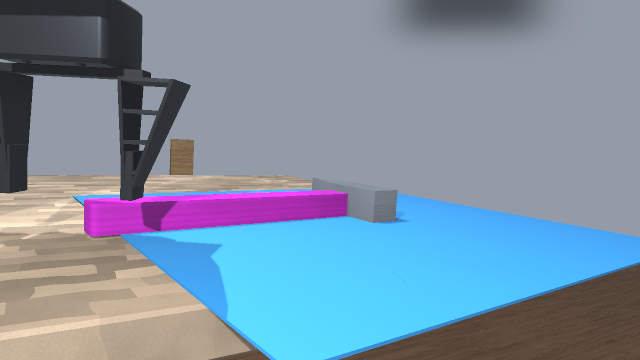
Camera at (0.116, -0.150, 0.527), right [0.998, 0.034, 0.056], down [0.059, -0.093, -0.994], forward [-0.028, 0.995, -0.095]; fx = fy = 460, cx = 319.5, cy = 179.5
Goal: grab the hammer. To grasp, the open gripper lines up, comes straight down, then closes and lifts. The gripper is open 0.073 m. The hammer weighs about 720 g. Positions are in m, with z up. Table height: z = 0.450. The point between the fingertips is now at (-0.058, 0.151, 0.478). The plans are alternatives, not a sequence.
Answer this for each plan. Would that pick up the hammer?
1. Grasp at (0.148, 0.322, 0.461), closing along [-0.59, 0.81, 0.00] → No
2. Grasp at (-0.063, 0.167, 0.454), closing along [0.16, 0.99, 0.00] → No
